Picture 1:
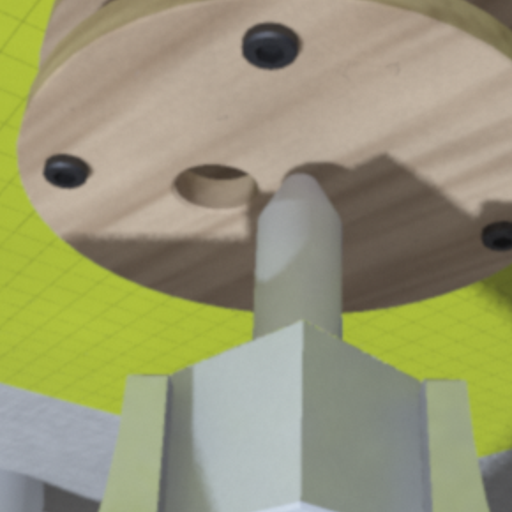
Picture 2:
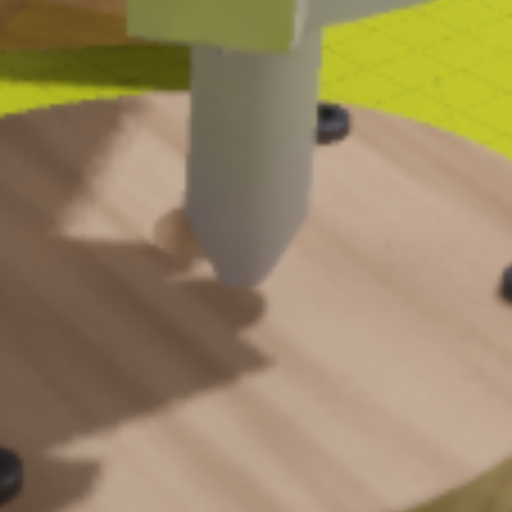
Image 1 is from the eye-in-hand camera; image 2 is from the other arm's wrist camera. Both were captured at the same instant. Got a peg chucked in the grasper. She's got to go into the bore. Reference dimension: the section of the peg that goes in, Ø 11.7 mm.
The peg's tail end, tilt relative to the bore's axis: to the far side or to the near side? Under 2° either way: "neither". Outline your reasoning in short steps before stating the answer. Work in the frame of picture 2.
If it were straight, the peg would be seen about 60° from end-on
It's seen about 59° from end-on
Its tail end leans 60 - 59 = 1° to the near side, so its tip points to the far side
Answer: neither
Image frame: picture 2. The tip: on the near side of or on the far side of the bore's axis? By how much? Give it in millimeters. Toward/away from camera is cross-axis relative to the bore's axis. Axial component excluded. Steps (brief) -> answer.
Picture 2: tip at (242, 274), bore at (216, 224)
Picture 1: tip at (300, 183), bore at (216, 190)
Let g be the gap along the axis, d the offset away from picture 2's camera, and s the offset to the right in picture 2
s ≈ 2.6 mm
In picture 2 it looks -4.6 mm out along the axis: 0.88 g + 0.48 d = -4.6
In picture 1 it looks 11.9 mm across the axis (right is positive): -0.95 d - 0.32 s = 11.9
Solving: g = 2.1 mm, d = -13.4 mm
Answer: Near side, 13.4 mm
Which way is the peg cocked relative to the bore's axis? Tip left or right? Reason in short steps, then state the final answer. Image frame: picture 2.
Tip at (242, 274)
20 mm back along its center line: (255, 82)
If it were straight, that would be at (247, 80)
The difference has a component of 8.7 px right
At about 10.99 px/mm, that's 8.7 / 10.99 = 0.8 mm
Its tail end leans asin(0.8 / 20) = 2° that way, so its tip points left
Answer: Left
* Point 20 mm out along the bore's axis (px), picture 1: (206, 309)
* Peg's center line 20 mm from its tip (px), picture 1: (297, 305)
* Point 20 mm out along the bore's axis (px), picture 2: (219, 41)
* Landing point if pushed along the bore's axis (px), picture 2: (242, 293)
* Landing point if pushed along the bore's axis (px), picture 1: (300, 172)
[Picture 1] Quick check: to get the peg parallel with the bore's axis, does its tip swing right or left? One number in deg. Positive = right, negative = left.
0
